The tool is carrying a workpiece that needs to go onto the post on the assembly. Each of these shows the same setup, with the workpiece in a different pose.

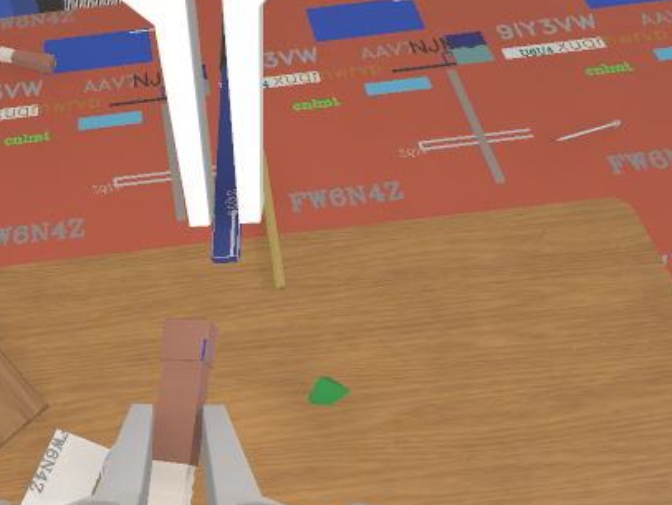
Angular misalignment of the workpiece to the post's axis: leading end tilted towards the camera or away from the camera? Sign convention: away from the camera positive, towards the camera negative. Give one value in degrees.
0.6

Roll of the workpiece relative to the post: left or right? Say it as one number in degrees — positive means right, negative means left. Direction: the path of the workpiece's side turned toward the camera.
-6.4

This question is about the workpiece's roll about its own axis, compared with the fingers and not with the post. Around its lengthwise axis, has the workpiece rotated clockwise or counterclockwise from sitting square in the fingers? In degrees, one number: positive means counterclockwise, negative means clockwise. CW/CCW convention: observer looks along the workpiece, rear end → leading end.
20.0

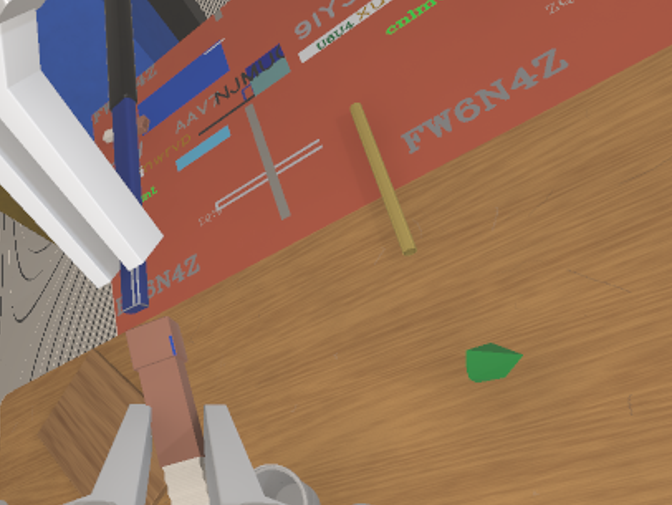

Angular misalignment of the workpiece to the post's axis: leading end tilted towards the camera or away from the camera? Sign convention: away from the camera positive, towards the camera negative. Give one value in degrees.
2.6

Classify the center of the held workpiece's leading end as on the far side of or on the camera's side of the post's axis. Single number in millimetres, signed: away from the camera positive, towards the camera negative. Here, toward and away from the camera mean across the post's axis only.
3.9

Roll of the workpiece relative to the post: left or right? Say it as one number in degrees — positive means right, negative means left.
25.7

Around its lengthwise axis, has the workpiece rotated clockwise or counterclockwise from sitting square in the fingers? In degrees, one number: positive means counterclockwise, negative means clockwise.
20.8

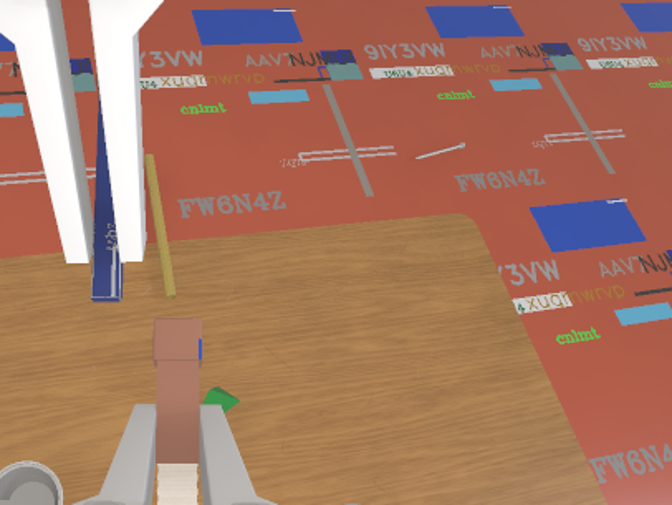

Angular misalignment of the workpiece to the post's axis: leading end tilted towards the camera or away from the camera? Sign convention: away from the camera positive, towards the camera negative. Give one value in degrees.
0.6

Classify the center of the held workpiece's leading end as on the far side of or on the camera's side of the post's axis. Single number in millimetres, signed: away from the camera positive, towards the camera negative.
5.7

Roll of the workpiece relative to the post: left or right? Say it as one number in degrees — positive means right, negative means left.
2.8

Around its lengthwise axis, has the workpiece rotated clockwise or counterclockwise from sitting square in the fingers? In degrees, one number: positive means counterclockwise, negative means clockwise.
0.0

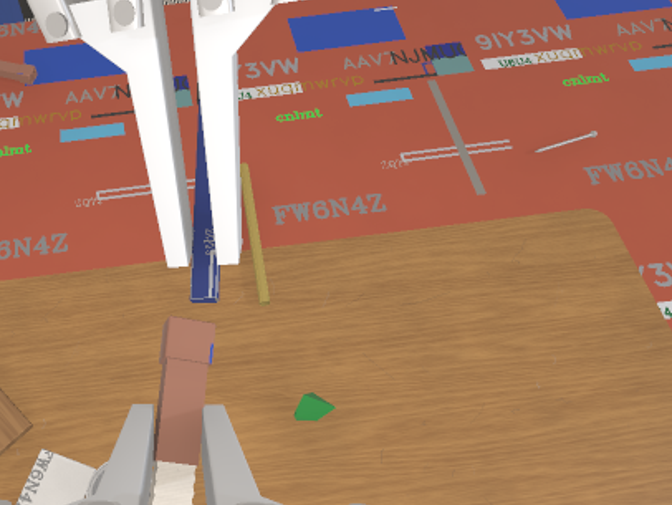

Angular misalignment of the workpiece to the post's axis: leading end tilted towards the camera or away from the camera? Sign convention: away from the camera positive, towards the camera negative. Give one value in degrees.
0.4

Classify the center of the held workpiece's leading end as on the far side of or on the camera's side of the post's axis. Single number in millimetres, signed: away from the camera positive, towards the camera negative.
-1.7

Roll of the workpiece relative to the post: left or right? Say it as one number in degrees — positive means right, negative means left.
24.9

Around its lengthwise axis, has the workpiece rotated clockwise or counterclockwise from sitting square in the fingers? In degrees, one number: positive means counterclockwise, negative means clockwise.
-12.4

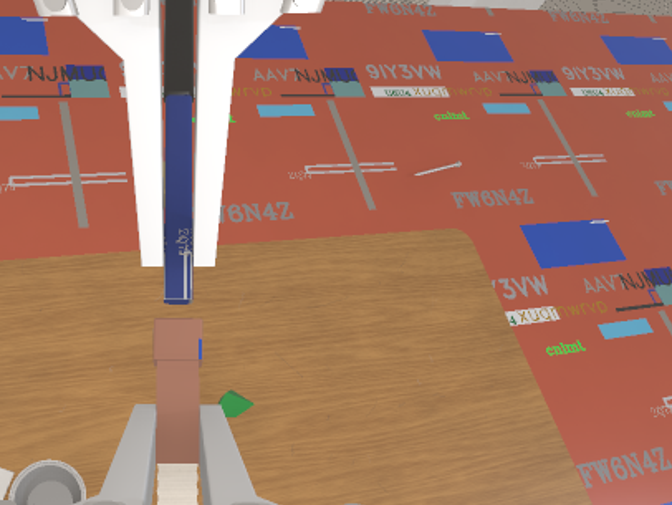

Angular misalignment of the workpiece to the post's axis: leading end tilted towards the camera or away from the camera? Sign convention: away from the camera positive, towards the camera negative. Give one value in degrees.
0.0

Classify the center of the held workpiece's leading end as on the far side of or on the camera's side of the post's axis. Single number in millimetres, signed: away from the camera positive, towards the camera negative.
0.0

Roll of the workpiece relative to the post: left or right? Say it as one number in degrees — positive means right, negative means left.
0.0

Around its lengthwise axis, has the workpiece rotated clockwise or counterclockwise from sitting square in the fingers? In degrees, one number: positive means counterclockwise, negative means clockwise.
0.0

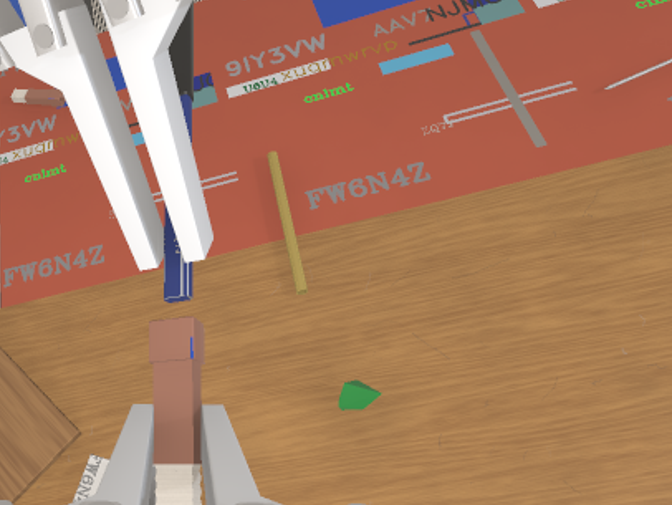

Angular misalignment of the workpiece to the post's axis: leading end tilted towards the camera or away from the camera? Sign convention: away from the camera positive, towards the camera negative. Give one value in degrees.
-1.9

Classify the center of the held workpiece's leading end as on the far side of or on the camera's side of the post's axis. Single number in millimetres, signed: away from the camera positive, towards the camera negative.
-3.7

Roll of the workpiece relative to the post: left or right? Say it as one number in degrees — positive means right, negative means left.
1.6

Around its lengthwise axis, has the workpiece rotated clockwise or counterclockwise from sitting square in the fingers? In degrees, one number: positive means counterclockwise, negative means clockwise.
21.1
